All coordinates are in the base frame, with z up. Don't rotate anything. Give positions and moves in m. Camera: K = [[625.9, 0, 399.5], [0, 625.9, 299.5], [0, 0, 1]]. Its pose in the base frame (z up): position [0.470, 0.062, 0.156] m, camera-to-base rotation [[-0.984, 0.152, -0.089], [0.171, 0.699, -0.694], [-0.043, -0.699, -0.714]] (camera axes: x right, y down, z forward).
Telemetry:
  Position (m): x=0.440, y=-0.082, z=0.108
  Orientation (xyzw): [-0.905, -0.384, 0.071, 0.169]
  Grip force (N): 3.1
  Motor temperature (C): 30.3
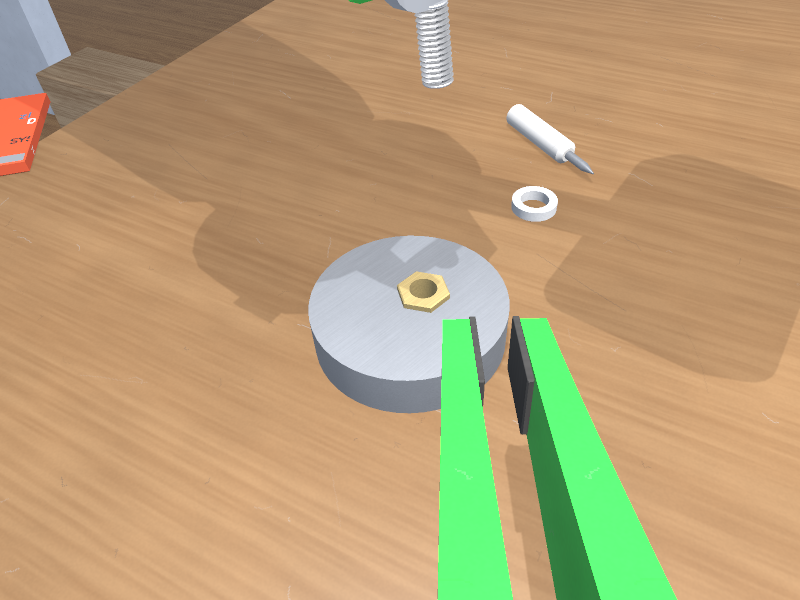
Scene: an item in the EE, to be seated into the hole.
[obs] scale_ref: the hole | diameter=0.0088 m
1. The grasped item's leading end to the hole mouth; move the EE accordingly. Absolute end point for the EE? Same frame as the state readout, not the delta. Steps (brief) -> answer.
Now at x=0.440, y=-0.082, z=0.108
Move by x=0.006, y=0.006, z=-0.064
x: 0.440 + 0.006 = 0.446
y: -0.082 + 0.006 = -0.076
z: 0.108 - 0.064 = 0.044
=> x=0.446, y=-0.076, z=0.044
